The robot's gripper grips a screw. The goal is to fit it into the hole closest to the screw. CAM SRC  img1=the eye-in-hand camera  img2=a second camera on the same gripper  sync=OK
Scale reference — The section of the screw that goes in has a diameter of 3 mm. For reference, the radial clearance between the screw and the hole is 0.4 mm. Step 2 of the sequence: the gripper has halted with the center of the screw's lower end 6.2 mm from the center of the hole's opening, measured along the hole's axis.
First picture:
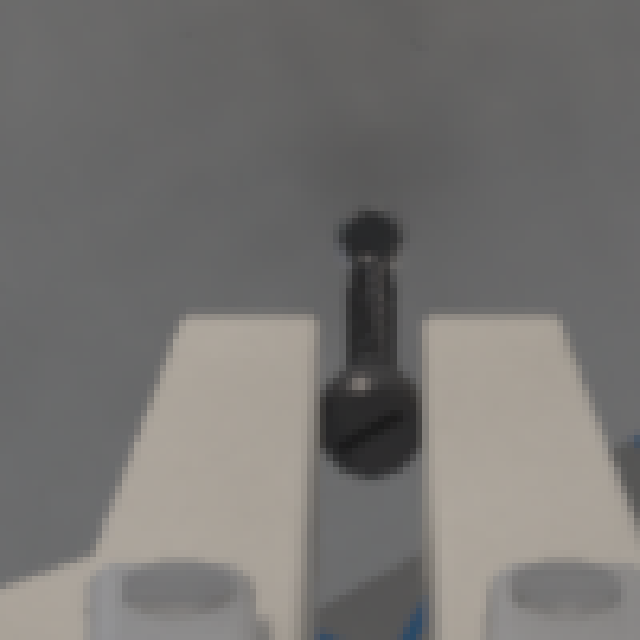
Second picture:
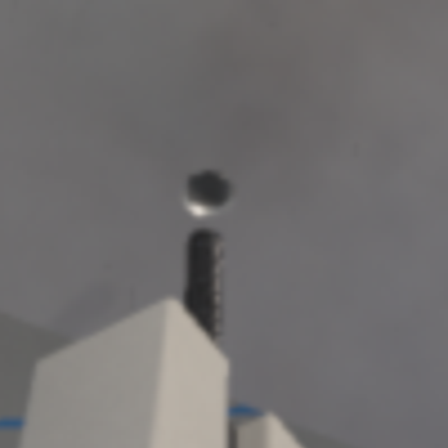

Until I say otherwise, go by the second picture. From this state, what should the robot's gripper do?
It's lined up and straight, so guide it straight in.
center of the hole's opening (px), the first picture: (371, 242)
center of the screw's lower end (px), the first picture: (371, 276)
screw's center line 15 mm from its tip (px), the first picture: (371, 360)
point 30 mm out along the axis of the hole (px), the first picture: (371, 413)
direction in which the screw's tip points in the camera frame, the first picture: [0.00, -0.31, 0.95]
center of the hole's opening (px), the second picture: (208, 193)
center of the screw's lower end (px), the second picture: (205, 240)
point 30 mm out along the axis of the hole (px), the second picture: (200, 443)
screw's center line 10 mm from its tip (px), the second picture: (202, 320)
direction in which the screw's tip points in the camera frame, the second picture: [0.00, -0.60, 0.80]
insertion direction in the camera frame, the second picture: [0.00, -0.60, 0.80]
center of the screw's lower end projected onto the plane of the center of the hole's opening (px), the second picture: (206, 194)
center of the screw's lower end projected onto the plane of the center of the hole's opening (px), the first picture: (371, 245)
